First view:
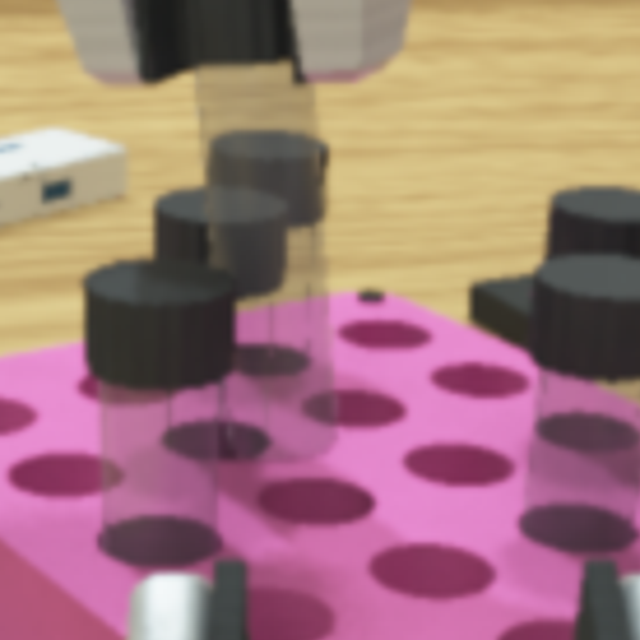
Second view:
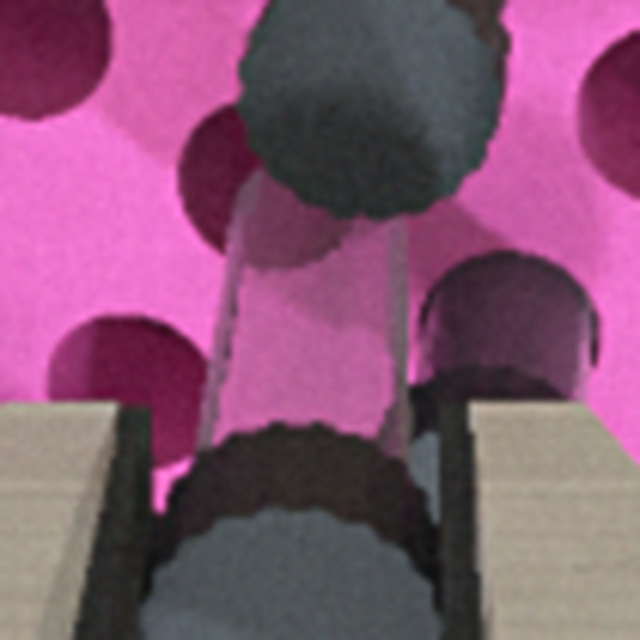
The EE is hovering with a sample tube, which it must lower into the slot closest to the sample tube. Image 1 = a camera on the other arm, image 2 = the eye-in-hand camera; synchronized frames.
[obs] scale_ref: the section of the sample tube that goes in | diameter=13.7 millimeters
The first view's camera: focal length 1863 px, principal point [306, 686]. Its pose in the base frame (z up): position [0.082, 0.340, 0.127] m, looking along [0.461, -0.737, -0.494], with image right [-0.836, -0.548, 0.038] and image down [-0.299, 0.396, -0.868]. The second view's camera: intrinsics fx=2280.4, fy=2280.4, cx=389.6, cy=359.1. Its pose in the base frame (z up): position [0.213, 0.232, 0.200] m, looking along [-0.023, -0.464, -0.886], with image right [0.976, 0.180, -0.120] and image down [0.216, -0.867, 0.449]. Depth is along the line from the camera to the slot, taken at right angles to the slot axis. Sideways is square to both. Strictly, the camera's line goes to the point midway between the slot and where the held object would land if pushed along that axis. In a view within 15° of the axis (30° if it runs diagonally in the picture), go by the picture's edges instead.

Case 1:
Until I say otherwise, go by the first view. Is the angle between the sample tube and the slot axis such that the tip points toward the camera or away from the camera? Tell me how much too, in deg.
Toward, 3°

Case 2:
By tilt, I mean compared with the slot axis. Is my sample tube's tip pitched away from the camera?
No.

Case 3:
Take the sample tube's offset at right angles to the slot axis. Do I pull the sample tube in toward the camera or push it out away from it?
Pull it in toward the camera, 2.4 mm.

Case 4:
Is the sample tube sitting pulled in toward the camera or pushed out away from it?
Pushed out away from the camera, 2.4 mm.

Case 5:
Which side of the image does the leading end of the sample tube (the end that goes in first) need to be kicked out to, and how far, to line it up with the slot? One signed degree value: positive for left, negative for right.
6°

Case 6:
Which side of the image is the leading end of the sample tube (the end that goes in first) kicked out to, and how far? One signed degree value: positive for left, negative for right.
-6°

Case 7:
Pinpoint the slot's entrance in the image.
[317, 500]

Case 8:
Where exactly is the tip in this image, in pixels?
[284, 447]

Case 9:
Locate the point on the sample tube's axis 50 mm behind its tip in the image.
[250, 30]

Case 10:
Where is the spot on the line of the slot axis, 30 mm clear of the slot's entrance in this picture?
[327, 268]

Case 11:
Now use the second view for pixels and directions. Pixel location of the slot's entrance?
[268, 185]

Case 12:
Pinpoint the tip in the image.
[319, 224]

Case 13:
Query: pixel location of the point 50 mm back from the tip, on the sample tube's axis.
[295, 569]

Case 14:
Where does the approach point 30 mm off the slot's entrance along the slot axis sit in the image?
[196, 351]

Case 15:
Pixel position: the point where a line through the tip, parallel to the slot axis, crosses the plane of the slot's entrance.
[330, 194]

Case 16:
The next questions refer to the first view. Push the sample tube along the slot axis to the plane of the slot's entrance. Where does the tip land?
[282, 491]

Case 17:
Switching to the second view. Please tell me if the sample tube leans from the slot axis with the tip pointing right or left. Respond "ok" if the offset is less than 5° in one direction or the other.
Left

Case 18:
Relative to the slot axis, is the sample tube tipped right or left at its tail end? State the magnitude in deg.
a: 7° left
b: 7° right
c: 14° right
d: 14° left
b

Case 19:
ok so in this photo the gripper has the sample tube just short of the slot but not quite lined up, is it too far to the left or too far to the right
too far to the right

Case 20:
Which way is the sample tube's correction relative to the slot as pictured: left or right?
Left
